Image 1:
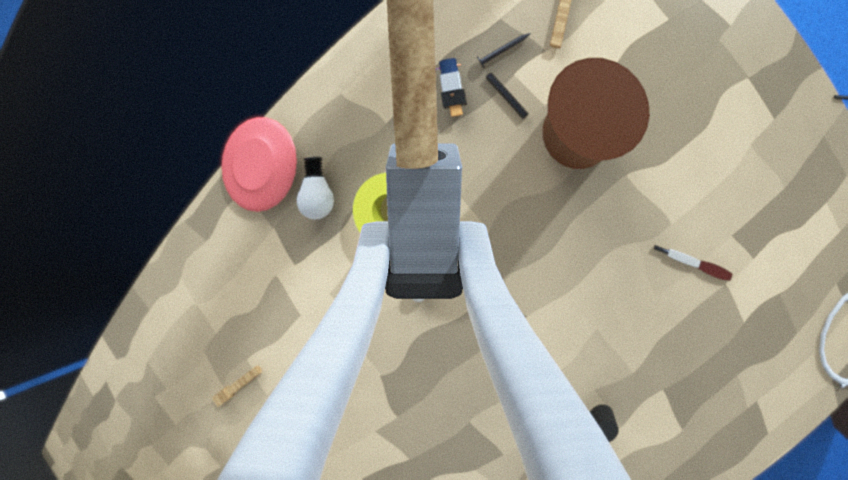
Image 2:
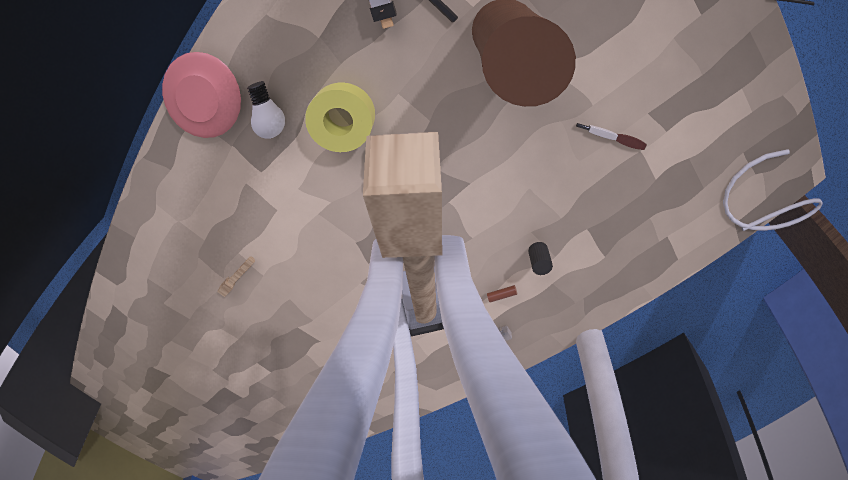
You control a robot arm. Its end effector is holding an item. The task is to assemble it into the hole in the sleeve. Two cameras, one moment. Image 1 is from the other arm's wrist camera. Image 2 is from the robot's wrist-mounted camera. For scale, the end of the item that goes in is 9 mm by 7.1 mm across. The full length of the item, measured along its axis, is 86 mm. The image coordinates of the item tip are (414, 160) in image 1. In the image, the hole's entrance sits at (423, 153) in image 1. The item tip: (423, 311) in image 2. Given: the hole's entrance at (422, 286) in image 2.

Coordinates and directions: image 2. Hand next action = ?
Tilt the item's tail end 2° right, pivoting on its tip. Turn it 11° counterclockwise, as seen from its tail end. Move the item 0.0098 m to the far side. Then guide it straight in.
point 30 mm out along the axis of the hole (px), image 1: (423, 12)
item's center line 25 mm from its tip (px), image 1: (408, 28)
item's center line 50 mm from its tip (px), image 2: (414, 250)
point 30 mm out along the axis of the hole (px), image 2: (421, 251)
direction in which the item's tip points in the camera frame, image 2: [0.04, 0.45, 0.89]
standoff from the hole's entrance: 0.0022 m
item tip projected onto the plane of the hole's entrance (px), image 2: (423, 312)
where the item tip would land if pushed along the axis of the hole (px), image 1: (414, 170)
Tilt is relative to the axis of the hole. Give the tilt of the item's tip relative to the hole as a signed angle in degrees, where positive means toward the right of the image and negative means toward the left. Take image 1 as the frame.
+2°
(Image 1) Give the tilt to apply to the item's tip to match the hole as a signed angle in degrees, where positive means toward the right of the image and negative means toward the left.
-2°
